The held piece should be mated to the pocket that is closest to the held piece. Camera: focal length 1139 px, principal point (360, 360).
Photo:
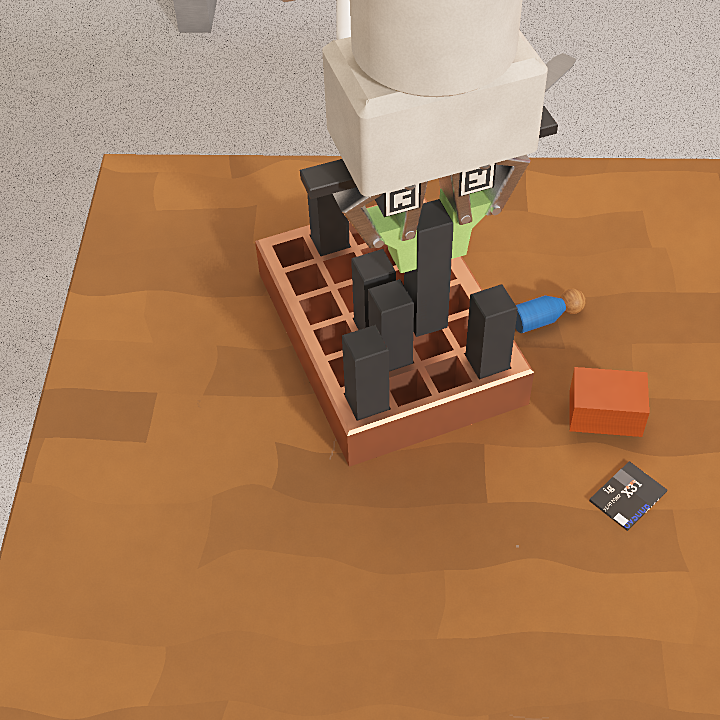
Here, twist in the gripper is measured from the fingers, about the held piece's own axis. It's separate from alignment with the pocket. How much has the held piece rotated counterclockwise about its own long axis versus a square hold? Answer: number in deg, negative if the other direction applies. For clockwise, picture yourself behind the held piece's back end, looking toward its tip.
0
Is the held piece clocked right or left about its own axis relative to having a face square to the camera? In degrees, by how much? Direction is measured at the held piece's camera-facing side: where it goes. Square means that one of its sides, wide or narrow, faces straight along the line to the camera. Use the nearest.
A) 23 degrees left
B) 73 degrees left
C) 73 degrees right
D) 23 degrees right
D
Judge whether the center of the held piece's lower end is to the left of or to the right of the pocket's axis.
left
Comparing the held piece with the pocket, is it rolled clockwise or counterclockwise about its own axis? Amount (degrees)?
clockwise, 2 degrees
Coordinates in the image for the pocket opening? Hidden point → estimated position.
(430, 342)
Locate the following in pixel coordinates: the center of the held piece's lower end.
(425, 321)
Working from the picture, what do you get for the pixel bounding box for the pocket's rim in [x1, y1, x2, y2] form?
[407, 324, 454, 360]
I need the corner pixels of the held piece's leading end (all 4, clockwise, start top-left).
(405, 314), (434, 305), (446, 327), (416, 336)
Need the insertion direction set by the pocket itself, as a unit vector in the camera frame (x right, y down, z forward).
[0.02, 0.62, 0.79]
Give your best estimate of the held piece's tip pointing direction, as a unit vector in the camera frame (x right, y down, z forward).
[0.02, 0.62, 0.79]
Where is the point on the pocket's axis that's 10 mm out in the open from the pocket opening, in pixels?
(430, 330)
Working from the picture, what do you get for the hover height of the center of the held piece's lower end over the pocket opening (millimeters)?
18.3 mm
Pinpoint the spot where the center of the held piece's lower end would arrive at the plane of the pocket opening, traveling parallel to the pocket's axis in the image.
(424, 343)
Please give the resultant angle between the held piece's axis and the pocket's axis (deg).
0 degrees
